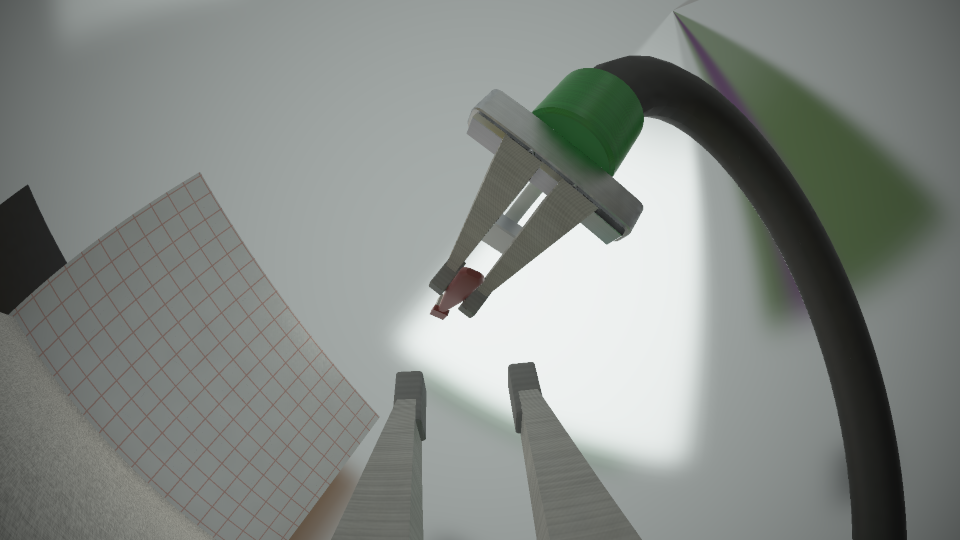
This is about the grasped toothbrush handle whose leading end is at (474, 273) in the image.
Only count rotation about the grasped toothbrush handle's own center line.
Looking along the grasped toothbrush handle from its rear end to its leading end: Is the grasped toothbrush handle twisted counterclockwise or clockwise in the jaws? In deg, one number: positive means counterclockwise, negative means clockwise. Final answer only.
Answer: -15
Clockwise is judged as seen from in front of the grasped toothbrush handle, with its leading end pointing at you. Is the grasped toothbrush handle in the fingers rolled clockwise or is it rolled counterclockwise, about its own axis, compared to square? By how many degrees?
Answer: Counterclockwise, 15°
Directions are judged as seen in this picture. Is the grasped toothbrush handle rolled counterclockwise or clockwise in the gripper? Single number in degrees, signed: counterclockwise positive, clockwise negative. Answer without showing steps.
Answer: 15
